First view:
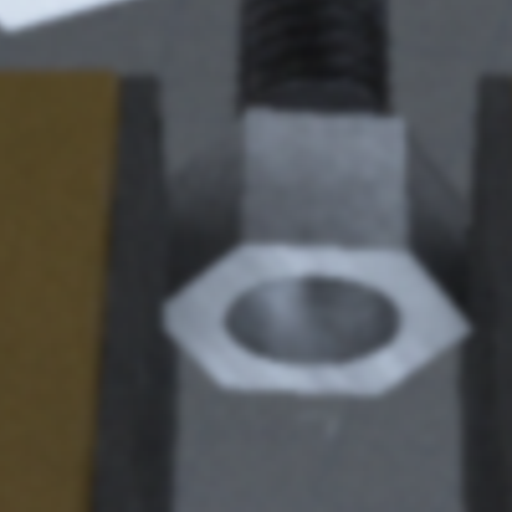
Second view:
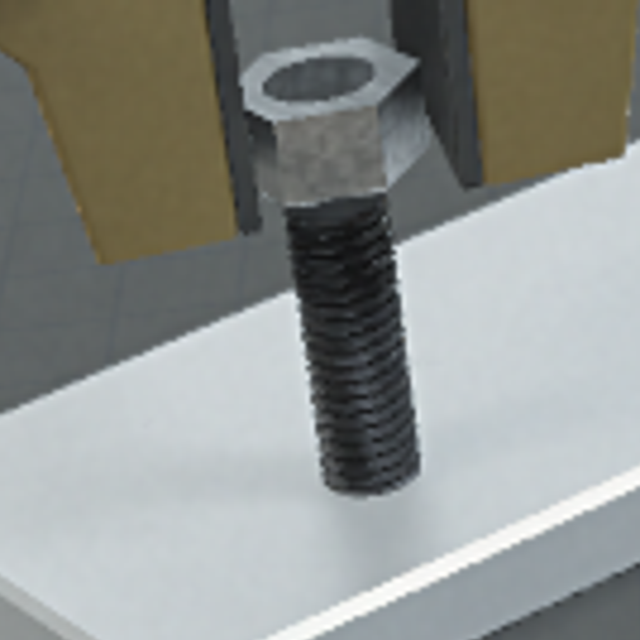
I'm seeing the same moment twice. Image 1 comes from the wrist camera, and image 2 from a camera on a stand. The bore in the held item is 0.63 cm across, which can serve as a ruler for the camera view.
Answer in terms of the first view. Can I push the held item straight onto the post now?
Yes. It's lined up and straight, so push it straight on.
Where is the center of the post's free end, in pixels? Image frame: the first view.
x=313, y=133
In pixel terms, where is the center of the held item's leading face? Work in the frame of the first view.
x=313, y=183
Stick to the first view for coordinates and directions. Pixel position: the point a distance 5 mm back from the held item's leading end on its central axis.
x=313, y=319
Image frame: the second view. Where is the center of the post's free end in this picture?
x=335, y=198
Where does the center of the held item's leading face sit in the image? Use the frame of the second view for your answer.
x=330, y=166
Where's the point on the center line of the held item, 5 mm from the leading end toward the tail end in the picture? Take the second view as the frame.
x=319, y=80
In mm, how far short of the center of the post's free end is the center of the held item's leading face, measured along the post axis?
2 mm
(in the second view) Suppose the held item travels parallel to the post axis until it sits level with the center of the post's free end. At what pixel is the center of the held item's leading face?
x=335, y=199
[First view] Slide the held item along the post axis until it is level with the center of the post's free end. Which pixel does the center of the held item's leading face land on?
x=313, y=135
